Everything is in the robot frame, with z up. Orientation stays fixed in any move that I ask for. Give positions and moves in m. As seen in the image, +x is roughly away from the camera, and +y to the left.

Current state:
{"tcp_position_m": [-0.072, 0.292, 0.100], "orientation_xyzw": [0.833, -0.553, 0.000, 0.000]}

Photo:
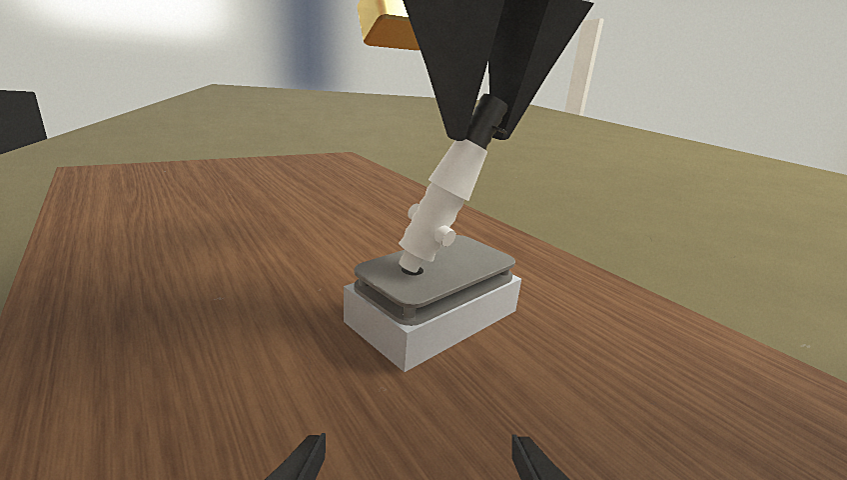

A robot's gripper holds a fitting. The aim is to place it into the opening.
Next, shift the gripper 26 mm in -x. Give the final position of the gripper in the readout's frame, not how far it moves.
[-0.098, 0.292, 0.100]
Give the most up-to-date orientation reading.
[0.833, -0.553, 0.000, 0.000]
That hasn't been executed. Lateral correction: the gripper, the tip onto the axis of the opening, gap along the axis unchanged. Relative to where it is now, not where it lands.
[0.001, -0.002, 0.000]
